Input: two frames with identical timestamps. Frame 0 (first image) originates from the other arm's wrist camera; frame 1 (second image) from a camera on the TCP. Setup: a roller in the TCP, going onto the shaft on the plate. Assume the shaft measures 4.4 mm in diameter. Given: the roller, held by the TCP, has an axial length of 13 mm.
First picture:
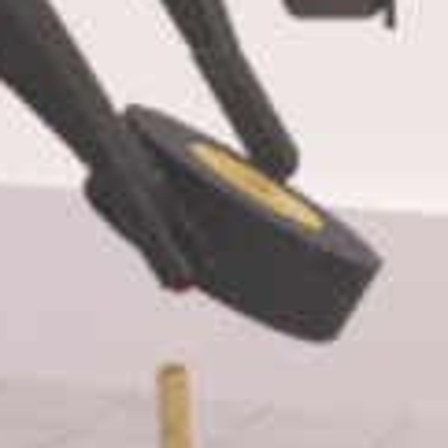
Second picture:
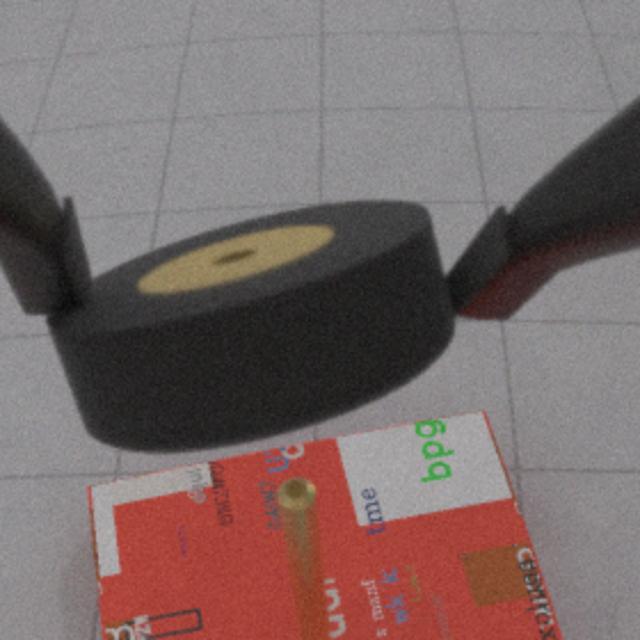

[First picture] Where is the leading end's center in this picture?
[210, 264]
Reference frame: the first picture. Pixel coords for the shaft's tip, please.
[171, 363]
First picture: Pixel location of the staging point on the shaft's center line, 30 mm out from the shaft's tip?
[161, 143]
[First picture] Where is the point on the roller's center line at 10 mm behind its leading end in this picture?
[247, 202]
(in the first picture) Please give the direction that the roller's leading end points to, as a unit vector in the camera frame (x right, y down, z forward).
[-0.54, 0.80, 0.25]
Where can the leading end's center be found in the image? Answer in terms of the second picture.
[268, 370]
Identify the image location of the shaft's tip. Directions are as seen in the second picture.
[295, 489]
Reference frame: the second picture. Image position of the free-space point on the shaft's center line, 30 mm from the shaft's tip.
[269, 299]
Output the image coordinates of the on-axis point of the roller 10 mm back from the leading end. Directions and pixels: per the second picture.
[242, 281]
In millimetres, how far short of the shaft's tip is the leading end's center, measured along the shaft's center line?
13.8 mm
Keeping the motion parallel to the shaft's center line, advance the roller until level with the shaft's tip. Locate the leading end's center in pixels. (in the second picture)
[280, 449]
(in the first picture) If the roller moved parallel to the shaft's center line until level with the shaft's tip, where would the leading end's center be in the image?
[214, 363]
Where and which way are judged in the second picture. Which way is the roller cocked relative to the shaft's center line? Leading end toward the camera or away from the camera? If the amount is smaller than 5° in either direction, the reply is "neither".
toward
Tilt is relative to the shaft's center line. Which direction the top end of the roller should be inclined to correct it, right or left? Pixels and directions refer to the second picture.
It should be inclined to the right.
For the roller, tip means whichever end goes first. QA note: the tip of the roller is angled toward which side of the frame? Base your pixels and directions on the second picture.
Right
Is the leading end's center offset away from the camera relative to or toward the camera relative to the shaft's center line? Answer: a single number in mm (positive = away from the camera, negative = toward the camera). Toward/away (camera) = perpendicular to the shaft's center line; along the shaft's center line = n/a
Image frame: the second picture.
5.8
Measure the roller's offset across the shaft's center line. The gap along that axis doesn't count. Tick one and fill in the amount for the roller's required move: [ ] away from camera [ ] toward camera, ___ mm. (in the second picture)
Toward camera, 5.8 mm
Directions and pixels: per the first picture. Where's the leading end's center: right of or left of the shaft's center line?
right
